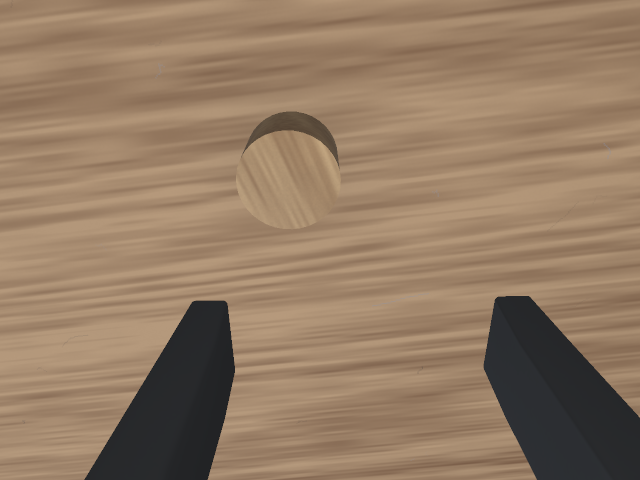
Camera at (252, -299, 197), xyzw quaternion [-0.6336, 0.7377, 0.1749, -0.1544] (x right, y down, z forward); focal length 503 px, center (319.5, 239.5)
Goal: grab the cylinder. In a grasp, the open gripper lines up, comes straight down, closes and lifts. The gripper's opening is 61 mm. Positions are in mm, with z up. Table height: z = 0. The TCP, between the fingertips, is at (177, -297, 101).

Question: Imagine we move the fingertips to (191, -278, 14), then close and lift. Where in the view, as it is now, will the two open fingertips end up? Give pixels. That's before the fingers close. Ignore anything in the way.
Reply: (209, 172) and (369, 170)

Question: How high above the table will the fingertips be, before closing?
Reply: 14 mm

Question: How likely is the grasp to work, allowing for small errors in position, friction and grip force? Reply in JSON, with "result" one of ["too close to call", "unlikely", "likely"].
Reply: {"result": "likely"}

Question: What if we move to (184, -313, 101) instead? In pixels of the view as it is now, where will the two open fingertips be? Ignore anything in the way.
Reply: (293, 308) and (558, 304)

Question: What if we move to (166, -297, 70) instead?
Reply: (255, 304) and (457, 301)

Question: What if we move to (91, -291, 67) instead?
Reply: (280, 466) and (443, 464)

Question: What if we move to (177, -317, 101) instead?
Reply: (313, 328) and (573, 324)
